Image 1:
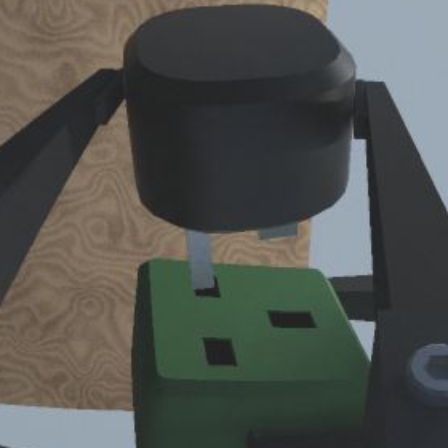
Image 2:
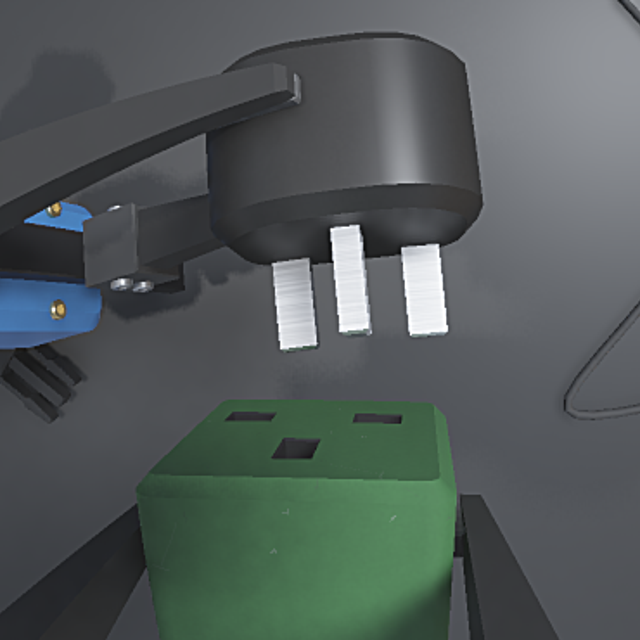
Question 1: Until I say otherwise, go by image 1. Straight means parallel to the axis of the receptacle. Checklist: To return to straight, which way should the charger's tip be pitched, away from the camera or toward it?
The tip should be pitched 11° toward the camera.
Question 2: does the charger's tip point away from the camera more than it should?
yes
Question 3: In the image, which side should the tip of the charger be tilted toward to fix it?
Left
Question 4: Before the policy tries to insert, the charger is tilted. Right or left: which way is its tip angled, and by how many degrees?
Right, 10 degrees
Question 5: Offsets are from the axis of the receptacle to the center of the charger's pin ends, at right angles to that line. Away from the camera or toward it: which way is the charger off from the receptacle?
away
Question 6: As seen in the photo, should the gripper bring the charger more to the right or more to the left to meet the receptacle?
It should bring it more to the right.
